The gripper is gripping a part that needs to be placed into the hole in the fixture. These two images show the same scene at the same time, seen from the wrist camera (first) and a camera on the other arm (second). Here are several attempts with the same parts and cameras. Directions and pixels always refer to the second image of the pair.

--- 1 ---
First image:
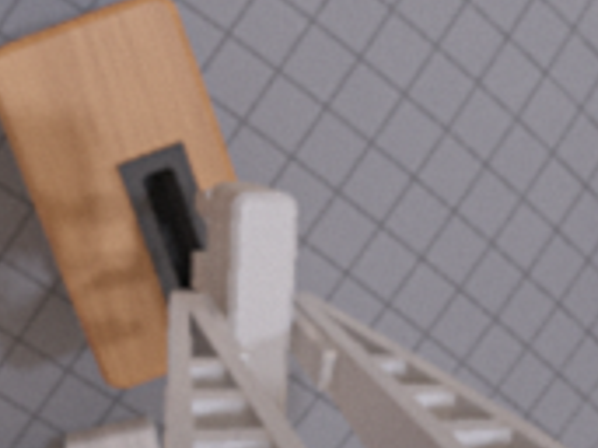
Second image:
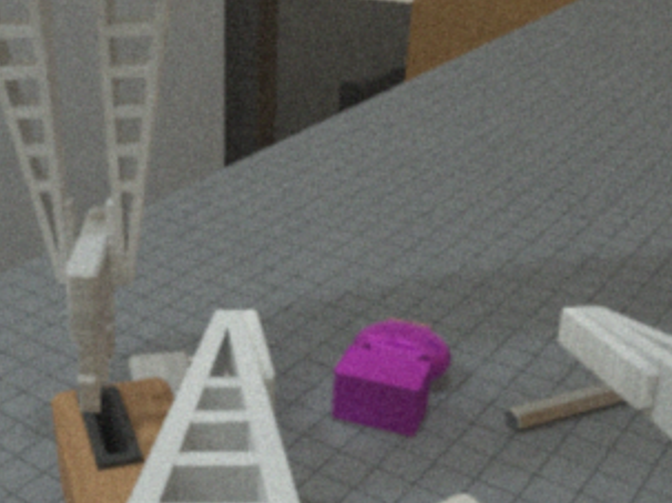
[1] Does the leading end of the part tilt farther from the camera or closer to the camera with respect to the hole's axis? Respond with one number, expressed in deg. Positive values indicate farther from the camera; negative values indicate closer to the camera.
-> 7

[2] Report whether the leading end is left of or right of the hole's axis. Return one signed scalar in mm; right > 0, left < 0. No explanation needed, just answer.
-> -2

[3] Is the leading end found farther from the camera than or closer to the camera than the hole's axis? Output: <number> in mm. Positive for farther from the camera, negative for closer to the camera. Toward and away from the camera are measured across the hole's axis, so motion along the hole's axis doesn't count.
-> 1

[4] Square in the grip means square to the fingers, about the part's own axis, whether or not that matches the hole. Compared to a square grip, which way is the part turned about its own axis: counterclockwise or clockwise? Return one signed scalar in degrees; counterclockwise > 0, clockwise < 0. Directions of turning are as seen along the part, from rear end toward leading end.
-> 0

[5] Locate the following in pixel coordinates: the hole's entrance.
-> (107, 422)

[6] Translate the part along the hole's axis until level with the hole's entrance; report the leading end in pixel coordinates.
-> (101, 420)

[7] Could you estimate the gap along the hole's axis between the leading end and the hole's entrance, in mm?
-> 15 mm

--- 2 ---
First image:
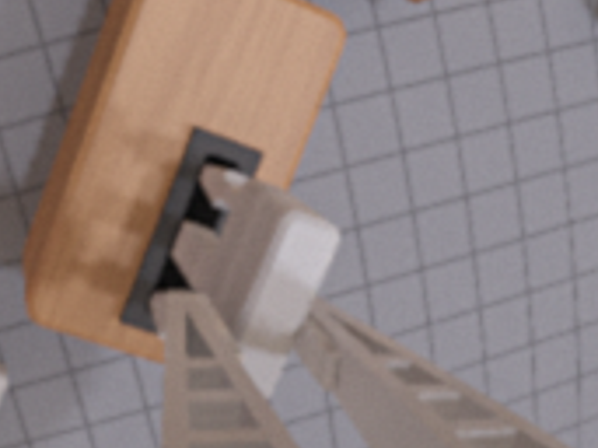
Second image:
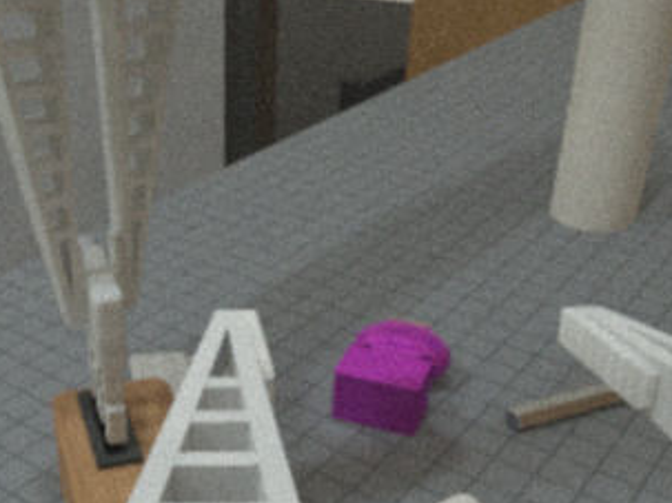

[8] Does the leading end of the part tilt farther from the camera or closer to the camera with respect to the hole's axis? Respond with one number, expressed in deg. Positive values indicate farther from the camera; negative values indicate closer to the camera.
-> 0

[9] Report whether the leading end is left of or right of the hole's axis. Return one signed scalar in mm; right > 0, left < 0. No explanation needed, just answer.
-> 1

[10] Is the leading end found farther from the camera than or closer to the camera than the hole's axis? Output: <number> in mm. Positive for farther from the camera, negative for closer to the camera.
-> 0

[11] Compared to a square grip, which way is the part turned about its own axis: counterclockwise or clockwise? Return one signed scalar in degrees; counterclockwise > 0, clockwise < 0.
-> -19

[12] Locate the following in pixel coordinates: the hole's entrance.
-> (107, 422)

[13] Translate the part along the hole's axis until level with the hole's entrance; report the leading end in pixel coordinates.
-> (109, 421)

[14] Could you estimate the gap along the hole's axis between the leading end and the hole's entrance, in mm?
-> 2 mm
